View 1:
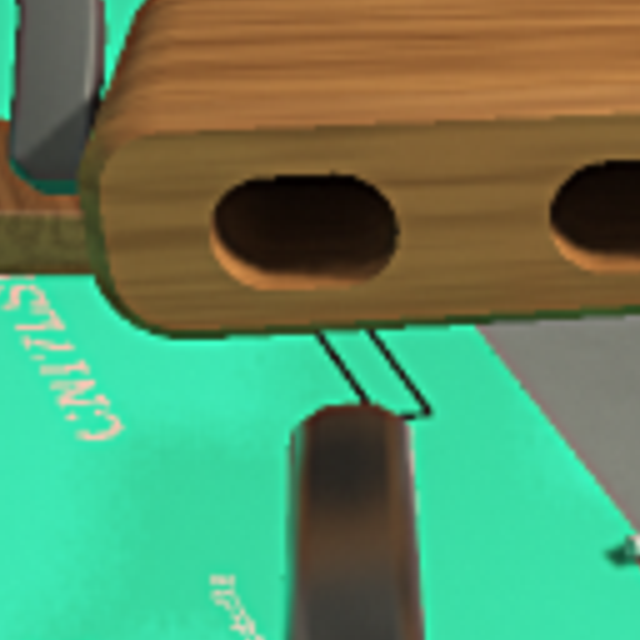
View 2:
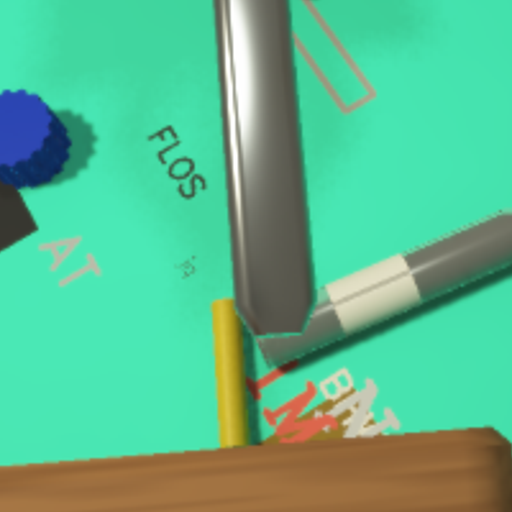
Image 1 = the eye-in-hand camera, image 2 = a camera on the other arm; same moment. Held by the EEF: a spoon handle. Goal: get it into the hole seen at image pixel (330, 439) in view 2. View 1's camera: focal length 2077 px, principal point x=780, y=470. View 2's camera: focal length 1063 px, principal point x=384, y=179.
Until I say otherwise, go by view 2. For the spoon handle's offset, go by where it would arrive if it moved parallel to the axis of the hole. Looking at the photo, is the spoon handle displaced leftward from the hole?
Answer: Yes
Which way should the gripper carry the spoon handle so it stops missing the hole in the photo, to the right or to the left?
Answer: It should carry it to the right.
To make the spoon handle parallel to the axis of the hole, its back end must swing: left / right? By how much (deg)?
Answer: 1° right
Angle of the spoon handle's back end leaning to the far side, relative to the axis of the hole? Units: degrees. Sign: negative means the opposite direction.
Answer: 1
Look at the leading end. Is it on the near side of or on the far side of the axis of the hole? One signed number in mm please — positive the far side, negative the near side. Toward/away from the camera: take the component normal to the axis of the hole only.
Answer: 12.1
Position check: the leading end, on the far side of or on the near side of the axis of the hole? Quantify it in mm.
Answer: 12.1 mm to the far side
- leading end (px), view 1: x=350, y=417
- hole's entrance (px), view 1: x=305, y=232
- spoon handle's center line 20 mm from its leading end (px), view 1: x=352, y=532
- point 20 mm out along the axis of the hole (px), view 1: x=296, y=321
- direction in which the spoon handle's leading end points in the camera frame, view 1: [-0.18, -0.51, 0.84]
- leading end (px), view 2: x=278, y=335
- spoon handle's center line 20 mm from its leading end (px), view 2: x=266, y=188
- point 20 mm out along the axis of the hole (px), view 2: x=318, y=271
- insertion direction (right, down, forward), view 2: [0.08, 0.97, -0.24]
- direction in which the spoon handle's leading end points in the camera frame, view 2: [0.11, 0.96, -0.26]
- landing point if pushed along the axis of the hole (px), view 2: x=285, y=444
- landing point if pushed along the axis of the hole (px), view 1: x=353, y=352
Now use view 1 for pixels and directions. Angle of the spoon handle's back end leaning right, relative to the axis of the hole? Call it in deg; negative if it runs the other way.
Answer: 1
